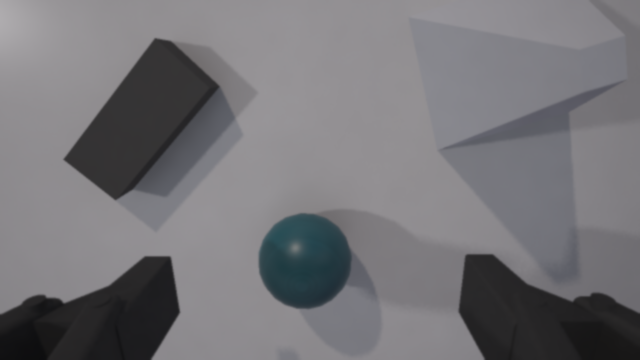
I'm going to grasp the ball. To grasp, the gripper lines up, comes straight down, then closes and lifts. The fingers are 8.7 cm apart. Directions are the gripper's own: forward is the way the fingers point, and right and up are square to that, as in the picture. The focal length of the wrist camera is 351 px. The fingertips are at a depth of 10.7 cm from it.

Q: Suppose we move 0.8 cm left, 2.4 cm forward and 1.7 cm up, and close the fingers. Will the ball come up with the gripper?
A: No.
